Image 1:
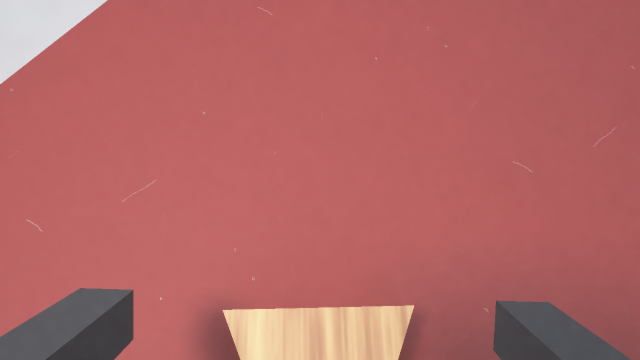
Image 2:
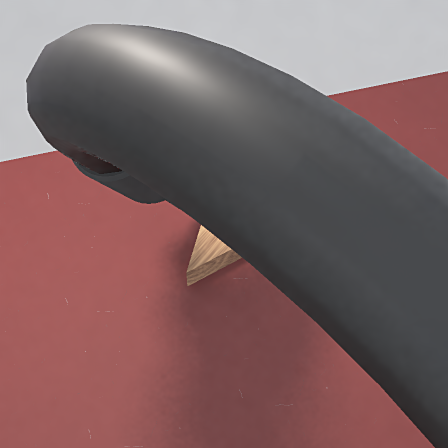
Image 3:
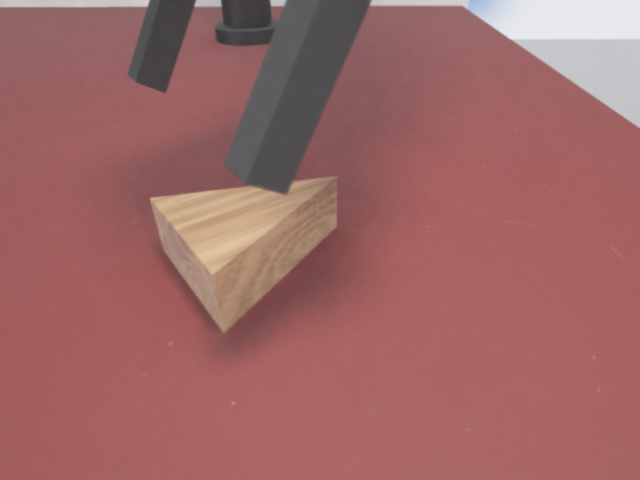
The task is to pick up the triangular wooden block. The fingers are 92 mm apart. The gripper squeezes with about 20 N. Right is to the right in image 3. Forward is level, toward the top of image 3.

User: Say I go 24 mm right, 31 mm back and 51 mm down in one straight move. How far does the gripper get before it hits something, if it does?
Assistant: About 50 mm
